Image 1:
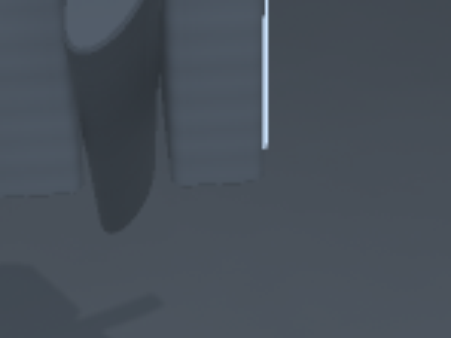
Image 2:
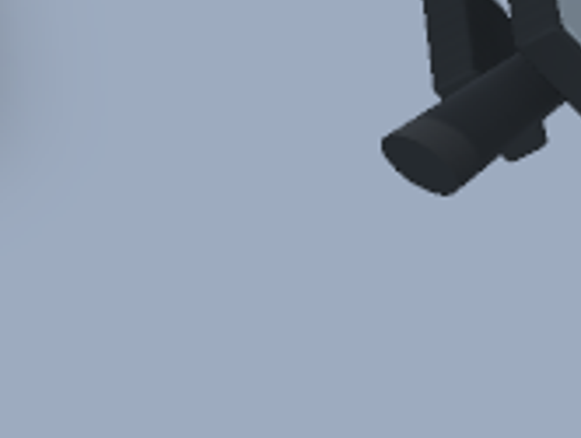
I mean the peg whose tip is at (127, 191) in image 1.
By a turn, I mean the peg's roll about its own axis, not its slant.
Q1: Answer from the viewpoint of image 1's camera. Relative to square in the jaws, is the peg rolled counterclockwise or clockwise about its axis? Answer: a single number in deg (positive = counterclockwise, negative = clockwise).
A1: -29.4
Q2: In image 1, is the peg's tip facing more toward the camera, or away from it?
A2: Away
